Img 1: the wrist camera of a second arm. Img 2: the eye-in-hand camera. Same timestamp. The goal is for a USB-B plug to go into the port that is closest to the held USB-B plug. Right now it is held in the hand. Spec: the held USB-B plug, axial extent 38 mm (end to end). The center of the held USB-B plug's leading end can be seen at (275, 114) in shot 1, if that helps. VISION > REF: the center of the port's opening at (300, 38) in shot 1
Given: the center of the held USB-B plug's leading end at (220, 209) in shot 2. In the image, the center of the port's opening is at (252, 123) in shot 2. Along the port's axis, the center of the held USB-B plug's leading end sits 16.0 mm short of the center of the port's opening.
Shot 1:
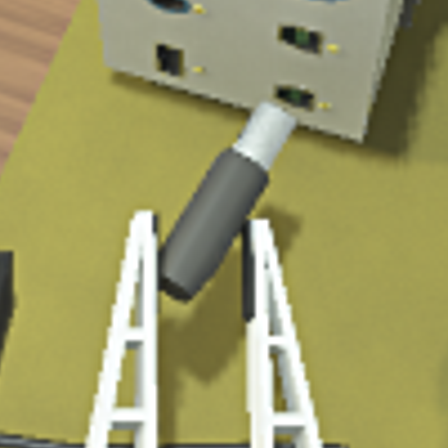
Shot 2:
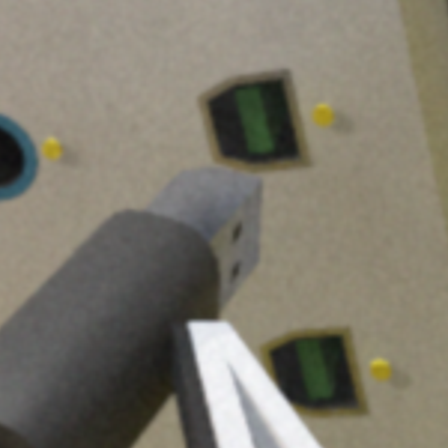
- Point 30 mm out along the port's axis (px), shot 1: (253, 180)
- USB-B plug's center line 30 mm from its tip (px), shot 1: (194, 249)
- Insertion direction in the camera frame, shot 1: [0.29, -0.82, 0.49]
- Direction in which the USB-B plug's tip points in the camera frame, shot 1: [0.48, -0.74, 0.47]
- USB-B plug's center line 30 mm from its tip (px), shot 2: (49, 407)
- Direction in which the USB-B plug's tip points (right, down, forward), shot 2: [0.50, -0.36, 0.79]
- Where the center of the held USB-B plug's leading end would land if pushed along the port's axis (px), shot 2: (254, 131)
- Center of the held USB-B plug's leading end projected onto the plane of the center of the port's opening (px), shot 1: (299, 40)
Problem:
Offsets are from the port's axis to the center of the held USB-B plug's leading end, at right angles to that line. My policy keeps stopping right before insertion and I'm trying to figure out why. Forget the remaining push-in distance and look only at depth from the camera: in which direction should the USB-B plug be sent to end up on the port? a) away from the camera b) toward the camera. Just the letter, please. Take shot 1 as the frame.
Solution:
b
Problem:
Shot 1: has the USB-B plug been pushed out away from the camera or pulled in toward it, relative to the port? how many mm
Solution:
pushed out away from the camera, 0.8 mm
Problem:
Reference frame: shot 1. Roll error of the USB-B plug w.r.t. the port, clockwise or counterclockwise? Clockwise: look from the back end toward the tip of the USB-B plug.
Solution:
Clockwise
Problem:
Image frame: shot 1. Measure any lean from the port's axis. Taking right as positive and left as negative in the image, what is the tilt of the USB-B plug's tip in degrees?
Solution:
12°
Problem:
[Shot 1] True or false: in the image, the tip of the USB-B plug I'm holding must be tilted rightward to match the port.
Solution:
False
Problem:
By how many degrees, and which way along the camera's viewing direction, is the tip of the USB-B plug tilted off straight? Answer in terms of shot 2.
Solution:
6° toward the camera
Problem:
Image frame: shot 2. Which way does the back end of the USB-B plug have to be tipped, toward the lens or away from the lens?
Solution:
Toward the lens
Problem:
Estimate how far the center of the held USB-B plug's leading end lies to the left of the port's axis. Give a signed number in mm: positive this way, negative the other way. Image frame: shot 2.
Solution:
-0.4
